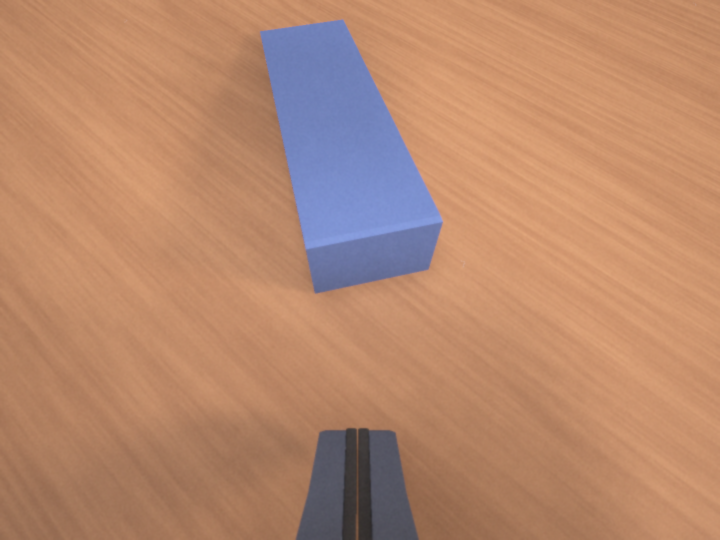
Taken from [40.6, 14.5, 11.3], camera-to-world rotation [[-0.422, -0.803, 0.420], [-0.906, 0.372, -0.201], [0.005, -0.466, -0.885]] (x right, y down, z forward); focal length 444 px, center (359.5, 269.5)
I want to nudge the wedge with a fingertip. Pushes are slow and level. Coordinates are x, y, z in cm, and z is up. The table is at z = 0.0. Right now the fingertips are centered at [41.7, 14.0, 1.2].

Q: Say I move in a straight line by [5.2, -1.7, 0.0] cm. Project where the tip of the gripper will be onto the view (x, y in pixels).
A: [334, 229]

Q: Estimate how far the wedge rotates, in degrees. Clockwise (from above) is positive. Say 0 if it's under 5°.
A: 0

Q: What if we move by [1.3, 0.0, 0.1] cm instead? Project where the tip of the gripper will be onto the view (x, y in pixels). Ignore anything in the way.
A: [333, 386]

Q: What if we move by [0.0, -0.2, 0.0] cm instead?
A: [364, 439]
